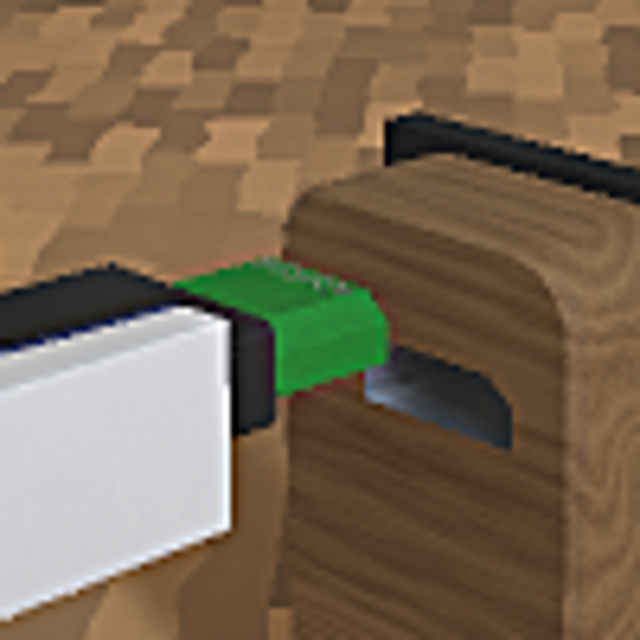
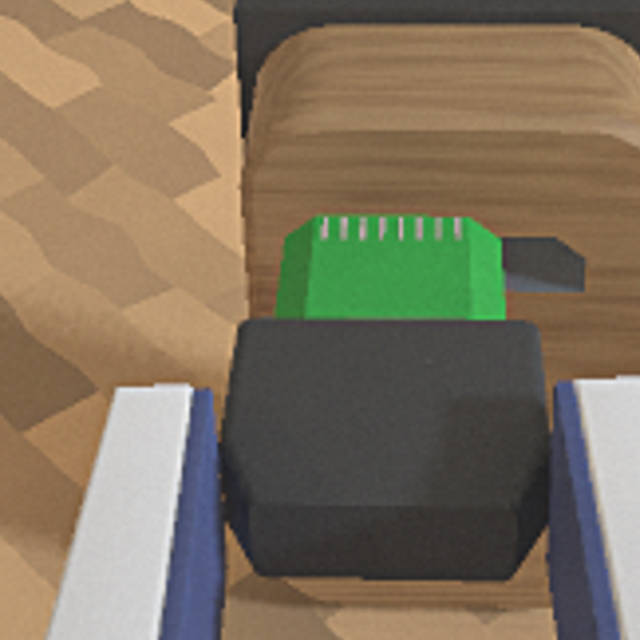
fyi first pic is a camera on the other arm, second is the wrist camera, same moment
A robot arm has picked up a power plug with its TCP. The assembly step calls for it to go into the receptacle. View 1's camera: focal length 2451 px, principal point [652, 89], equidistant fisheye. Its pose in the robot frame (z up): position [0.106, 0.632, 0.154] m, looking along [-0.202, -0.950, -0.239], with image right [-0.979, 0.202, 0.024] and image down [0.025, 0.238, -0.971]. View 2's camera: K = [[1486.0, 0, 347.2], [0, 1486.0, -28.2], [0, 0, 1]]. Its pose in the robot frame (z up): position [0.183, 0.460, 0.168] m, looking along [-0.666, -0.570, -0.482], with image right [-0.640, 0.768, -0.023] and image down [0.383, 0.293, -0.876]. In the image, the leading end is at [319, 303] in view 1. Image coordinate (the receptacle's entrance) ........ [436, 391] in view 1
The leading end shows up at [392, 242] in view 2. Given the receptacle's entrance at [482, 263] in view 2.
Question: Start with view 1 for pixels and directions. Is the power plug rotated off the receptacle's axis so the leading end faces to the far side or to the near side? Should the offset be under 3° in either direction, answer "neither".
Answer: neither
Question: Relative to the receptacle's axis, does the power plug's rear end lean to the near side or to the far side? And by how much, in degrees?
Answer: 0°
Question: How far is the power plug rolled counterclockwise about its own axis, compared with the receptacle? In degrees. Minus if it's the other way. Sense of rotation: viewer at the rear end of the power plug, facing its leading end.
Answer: 0
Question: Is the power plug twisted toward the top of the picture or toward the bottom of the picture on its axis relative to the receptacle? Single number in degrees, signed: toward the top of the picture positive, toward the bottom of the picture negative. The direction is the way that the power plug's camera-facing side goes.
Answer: 0
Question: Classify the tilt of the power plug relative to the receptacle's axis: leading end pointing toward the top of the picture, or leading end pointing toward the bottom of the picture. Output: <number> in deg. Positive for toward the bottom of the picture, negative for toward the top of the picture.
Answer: 0
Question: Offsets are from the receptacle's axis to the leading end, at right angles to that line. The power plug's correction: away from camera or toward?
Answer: Toward the camera.
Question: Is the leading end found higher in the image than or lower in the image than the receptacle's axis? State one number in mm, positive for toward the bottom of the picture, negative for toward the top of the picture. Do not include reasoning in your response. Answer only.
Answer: -12.8
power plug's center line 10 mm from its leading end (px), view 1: [247, 325]
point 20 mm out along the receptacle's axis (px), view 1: [296, 439]
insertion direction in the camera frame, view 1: [0.65, -0.17, 0.74]
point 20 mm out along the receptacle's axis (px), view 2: [489, 396]
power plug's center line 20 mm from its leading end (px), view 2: [387, 382]
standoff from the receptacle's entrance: 8.0 mm
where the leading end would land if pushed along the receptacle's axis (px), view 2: [393, 194]
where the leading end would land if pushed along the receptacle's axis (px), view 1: [373, 287]
